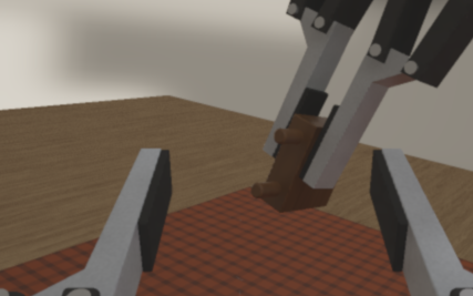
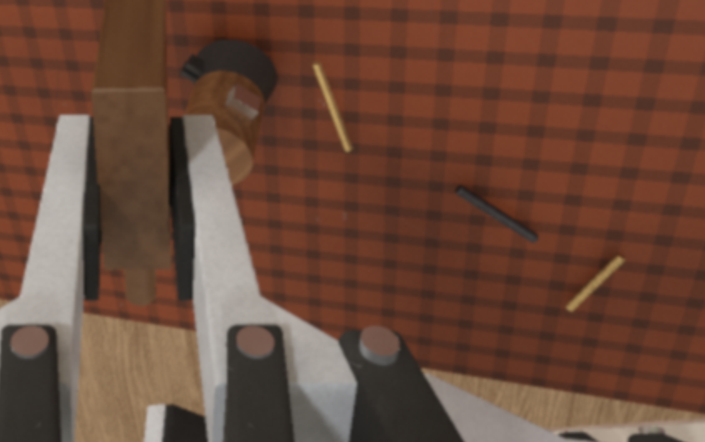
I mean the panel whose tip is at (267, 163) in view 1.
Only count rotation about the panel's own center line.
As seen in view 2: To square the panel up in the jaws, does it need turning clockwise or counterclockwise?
counterclockwise
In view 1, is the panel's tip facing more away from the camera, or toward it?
toward
